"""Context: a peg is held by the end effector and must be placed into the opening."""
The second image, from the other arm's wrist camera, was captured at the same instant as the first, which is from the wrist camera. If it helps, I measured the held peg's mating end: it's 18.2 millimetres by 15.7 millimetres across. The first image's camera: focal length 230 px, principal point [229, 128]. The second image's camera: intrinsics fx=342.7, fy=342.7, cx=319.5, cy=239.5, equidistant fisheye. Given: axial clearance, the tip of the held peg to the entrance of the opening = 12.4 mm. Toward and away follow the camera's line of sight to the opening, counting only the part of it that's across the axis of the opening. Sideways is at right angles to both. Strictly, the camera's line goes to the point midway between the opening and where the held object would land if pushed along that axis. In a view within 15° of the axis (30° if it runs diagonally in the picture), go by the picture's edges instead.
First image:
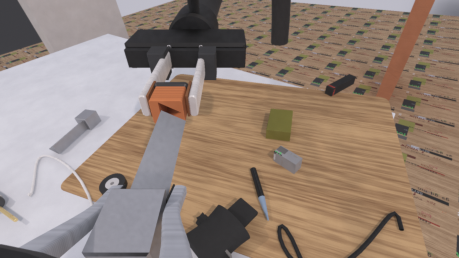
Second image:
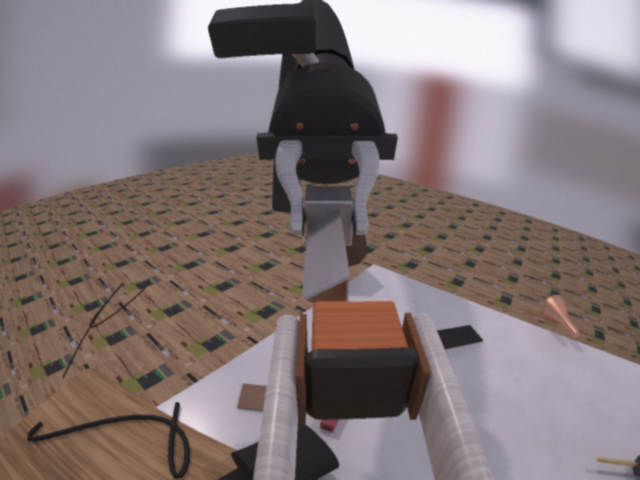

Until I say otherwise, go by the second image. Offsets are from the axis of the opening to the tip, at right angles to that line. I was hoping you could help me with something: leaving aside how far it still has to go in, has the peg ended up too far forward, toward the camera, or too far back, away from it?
forward
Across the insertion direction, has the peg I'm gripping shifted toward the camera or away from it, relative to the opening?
It has shifted toward the camera.
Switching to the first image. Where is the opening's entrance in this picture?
[167, 112]
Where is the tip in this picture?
[171, 120]
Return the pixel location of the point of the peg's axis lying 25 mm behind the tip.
[163, 144]
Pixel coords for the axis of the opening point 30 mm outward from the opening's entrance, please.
[157, 139]
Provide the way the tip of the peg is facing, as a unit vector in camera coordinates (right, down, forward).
[0.00, -0.64, 0.77]
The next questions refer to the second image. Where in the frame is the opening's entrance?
[352, 328]
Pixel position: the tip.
[333, 299]
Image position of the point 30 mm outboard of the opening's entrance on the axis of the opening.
[346, 278]
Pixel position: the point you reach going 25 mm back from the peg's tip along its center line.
[331, 263]
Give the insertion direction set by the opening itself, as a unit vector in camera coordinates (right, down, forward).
[0.00, 0.42, -0.91]
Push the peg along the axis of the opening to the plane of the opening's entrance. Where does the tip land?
[334, 322]
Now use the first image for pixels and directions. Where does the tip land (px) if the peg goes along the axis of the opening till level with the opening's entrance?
[174, 110]
